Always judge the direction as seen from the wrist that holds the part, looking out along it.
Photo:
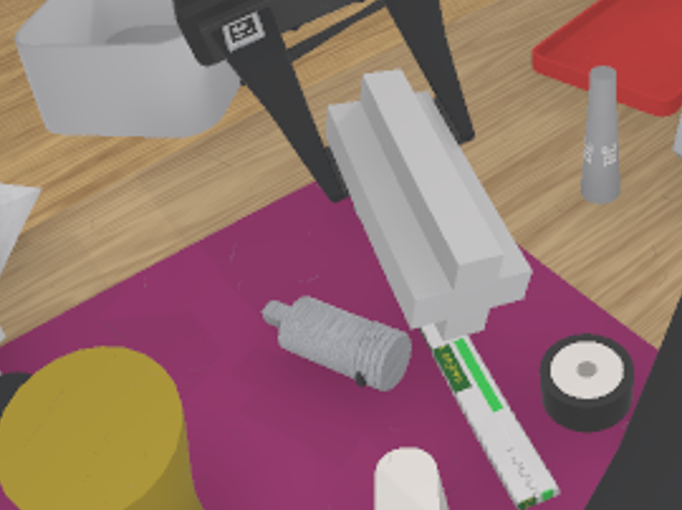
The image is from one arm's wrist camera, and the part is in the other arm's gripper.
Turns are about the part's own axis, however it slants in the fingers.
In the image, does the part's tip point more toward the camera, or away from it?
Toward
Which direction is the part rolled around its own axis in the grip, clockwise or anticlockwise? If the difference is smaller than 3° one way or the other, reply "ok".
Anticlockwise
